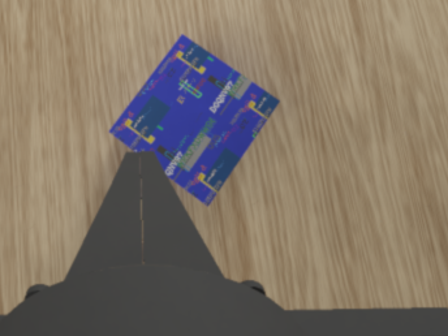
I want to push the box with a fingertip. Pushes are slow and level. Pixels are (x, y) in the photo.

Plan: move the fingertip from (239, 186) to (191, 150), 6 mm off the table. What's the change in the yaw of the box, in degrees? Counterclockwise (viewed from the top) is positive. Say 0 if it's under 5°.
-12
